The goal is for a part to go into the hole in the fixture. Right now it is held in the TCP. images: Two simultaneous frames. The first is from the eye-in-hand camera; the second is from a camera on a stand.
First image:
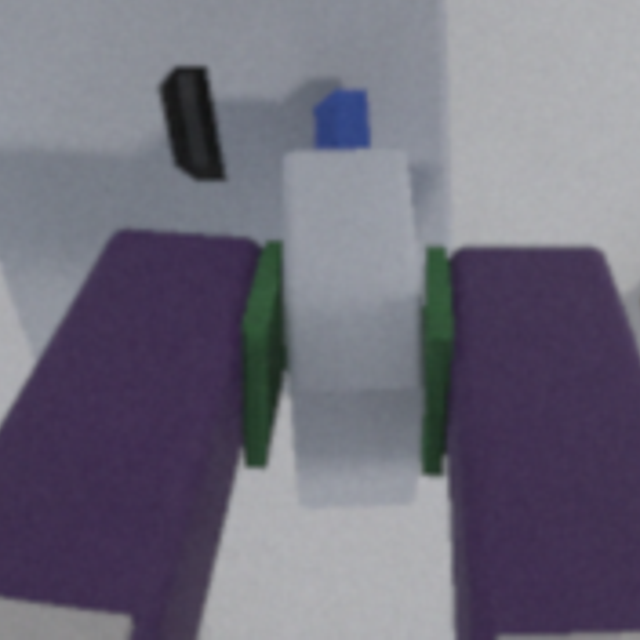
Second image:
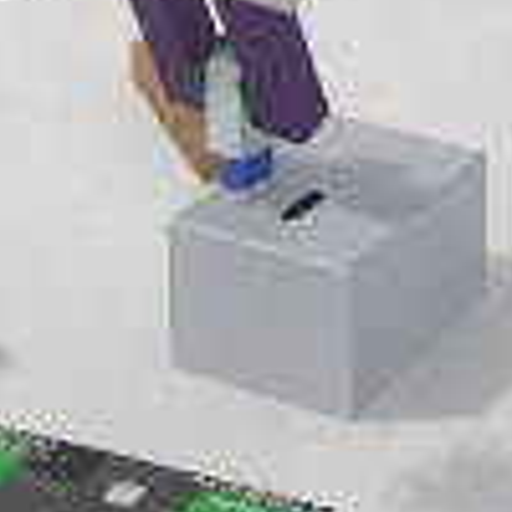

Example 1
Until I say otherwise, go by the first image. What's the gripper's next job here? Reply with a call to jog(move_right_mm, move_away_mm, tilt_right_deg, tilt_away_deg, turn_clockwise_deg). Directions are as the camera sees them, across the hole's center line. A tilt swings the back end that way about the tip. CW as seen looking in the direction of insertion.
jog(-13.2, 2.5, -4, -5, -4)
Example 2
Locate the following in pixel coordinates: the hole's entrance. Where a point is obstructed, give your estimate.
[191, 126]
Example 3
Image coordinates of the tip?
[340, 142]
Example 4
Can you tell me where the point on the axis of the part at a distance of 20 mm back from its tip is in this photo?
[350, 333]
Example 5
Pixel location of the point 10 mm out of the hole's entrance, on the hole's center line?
[177, 205]
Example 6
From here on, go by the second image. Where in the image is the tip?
[251, 181]
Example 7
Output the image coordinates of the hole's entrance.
[303, 205]
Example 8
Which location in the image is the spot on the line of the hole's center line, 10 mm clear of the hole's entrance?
[302, 164]
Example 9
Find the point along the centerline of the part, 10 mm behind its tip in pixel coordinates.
[251, 138]
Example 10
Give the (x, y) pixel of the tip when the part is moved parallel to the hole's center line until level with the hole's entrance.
[251, 192]
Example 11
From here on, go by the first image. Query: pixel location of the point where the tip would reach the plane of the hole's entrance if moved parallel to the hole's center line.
[340, 123]
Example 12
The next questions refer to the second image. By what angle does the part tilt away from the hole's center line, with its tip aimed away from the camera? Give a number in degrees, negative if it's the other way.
-6
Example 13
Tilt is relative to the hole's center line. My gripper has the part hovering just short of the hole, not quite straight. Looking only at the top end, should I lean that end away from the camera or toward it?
Toward the camera.
